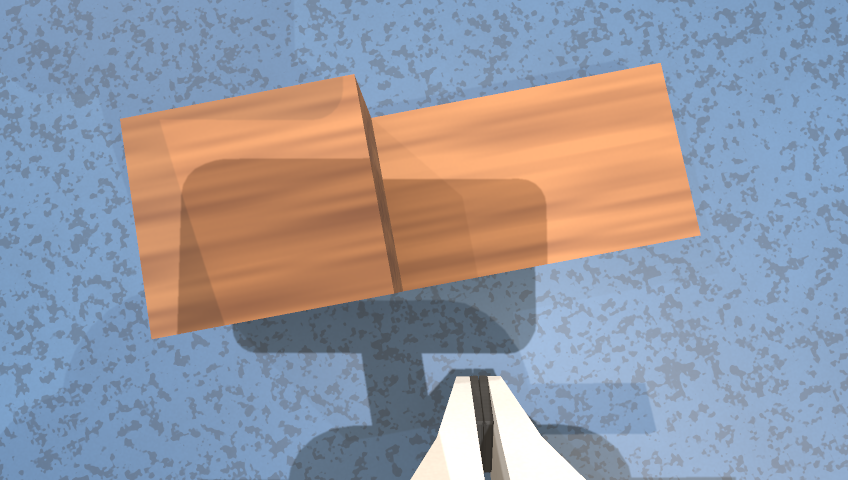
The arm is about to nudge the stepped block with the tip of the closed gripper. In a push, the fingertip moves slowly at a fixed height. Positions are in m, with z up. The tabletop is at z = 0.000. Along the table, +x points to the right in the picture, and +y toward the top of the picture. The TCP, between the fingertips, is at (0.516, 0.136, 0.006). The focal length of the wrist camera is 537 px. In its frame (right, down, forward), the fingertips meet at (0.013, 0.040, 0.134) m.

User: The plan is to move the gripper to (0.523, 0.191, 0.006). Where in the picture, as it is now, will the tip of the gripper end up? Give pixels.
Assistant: (502, 182)

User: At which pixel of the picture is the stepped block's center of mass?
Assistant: (368, 204)

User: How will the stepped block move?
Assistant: It slides, and turns counterclockwise by about 30° (seen from above).

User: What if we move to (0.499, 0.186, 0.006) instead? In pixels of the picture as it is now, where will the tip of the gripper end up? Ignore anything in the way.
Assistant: (410, 201)

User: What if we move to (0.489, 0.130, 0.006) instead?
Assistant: (370, 424)
